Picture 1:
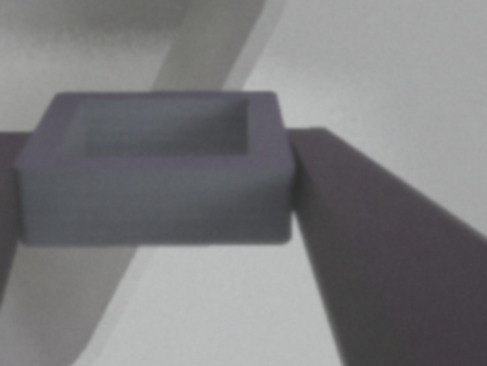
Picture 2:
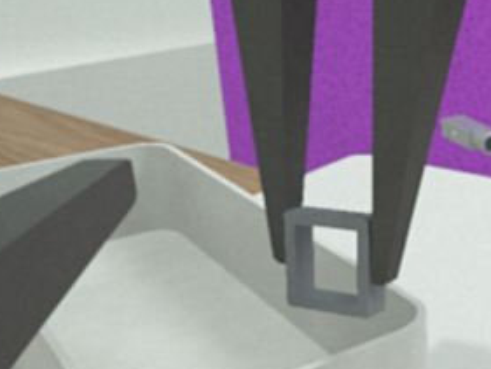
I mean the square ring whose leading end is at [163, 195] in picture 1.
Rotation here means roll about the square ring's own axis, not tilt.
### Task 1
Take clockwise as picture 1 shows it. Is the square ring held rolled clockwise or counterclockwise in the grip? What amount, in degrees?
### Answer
clockwise, 3°

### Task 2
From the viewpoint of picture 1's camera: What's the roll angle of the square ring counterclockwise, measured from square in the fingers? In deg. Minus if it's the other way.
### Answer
-3

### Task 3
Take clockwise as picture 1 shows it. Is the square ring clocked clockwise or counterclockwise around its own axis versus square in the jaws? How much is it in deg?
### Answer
clockwise, 3°

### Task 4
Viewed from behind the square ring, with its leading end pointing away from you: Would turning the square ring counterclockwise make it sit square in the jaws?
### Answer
yes
